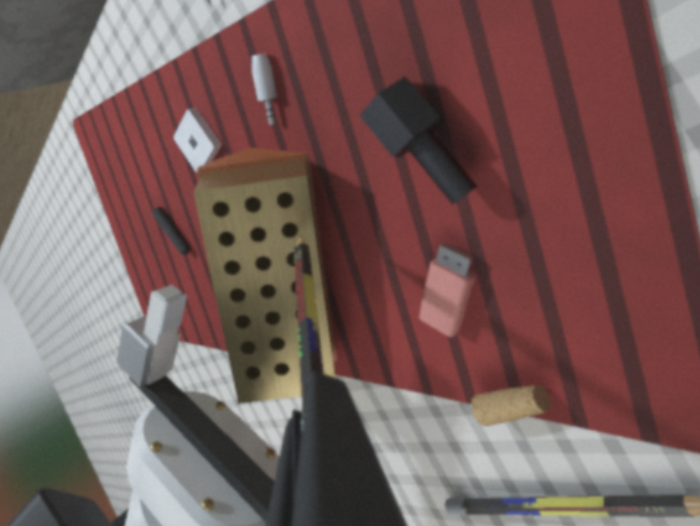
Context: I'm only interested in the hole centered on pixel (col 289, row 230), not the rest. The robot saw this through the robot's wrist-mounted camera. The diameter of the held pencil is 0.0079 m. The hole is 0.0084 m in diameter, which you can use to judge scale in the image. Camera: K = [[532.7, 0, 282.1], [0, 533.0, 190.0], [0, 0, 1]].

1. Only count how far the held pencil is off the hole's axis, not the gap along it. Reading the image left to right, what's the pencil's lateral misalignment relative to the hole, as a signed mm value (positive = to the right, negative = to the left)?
+5 mm
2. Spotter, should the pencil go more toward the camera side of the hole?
Yes
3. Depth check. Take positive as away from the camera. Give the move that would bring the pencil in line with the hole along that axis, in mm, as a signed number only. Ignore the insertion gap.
-2
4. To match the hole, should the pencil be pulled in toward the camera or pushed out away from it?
Pulled in
